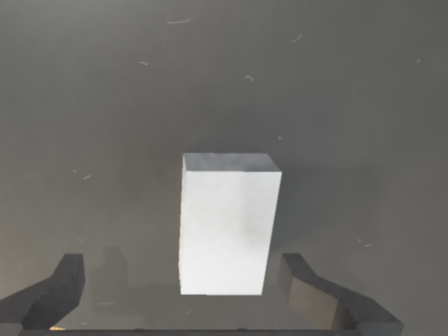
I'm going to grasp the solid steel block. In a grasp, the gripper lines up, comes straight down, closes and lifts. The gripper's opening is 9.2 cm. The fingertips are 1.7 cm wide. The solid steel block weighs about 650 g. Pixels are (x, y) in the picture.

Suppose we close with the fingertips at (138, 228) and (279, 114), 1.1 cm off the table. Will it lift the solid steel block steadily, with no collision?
No.
